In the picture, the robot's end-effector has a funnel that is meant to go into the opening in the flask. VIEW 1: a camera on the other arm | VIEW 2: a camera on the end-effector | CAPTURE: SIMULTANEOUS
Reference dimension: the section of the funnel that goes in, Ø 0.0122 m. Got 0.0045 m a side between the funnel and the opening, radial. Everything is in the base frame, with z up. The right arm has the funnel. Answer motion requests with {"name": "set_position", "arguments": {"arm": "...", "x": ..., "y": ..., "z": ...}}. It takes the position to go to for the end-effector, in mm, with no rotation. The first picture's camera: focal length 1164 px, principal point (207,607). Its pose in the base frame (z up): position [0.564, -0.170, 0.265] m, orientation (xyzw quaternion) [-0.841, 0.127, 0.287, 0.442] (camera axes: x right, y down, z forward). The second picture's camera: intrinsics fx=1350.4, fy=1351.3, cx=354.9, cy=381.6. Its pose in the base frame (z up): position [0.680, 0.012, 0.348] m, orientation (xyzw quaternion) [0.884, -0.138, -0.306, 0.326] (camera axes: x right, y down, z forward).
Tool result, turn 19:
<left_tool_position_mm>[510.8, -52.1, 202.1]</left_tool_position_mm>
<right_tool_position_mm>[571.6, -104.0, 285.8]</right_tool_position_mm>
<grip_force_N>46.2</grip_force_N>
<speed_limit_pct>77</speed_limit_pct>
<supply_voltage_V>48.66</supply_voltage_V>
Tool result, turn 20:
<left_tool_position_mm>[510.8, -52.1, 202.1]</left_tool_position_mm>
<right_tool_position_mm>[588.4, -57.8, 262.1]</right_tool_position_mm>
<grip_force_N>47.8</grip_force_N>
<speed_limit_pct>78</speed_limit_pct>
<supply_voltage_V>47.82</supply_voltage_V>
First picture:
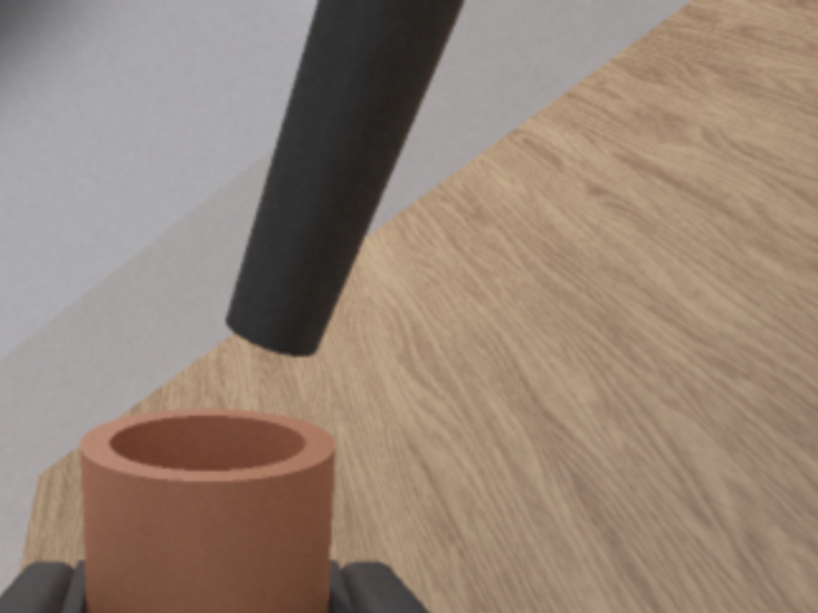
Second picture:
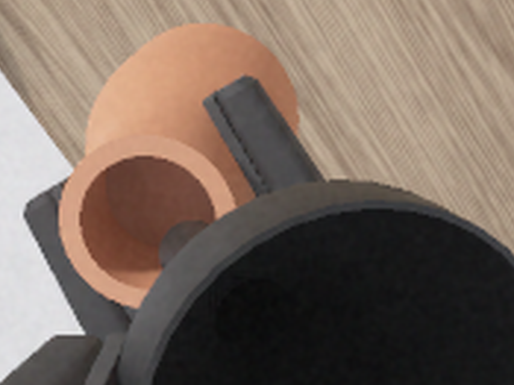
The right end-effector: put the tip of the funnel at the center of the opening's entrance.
{"name": "set_position", "arguments": {"arm": "right", "x": 575.4, "y": -55.6, "z": 255.4}}
